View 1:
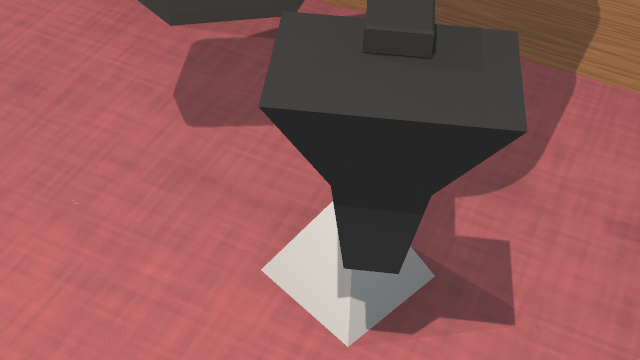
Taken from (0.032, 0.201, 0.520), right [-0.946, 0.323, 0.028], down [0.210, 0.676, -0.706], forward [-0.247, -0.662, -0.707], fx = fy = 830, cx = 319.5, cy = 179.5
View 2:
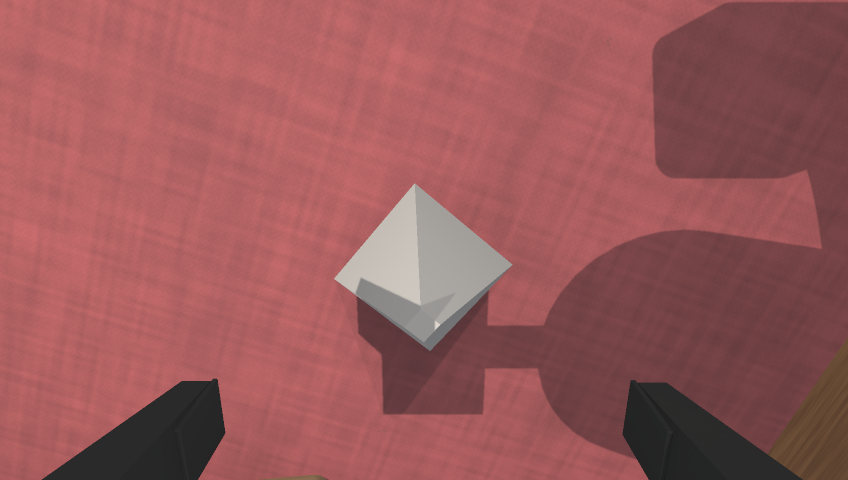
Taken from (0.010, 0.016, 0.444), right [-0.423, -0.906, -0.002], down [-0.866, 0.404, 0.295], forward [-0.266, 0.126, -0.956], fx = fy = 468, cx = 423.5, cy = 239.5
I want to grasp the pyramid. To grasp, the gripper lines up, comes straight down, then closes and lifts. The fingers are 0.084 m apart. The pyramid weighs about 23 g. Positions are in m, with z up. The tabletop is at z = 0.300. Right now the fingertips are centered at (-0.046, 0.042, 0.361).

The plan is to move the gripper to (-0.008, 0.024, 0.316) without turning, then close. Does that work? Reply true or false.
false

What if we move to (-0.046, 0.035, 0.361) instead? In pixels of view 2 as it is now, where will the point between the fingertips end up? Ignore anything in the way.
(455, 392)
